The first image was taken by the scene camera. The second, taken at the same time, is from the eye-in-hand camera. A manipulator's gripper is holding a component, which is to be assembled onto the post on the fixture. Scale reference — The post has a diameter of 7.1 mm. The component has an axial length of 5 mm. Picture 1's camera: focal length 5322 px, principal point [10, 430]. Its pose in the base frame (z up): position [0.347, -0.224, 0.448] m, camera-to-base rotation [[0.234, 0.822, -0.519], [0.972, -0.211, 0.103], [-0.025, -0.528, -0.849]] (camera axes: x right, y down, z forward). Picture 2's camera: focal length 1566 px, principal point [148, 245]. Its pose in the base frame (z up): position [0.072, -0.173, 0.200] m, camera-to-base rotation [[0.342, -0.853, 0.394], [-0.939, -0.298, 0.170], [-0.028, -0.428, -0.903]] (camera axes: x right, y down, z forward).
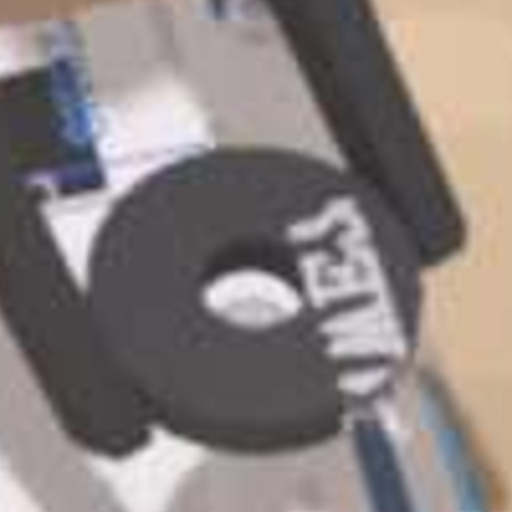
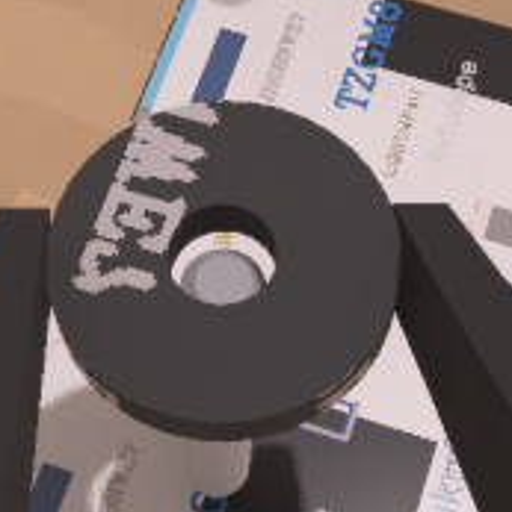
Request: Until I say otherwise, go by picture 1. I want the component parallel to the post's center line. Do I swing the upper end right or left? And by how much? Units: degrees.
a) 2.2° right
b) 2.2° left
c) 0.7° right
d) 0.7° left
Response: b
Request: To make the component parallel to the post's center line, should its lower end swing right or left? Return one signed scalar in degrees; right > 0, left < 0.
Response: 2.2
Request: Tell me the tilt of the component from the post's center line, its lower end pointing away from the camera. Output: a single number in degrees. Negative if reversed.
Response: -1.6
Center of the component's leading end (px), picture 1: [250, 316]
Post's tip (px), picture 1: [252, 323]
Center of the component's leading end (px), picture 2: [223, 279]
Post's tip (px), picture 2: [223, 281]
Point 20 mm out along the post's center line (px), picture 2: [227, 163]
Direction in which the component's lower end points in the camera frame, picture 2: [0.07, 0.43, 0.90]
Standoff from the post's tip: 0.8 mm
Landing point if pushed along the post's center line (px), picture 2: [223, 283]
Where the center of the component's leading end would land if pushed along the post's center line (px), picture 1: [250, 322]
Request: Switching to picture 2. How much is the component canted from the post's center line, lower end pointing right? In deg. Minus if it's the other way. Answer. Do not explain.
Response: 2.7
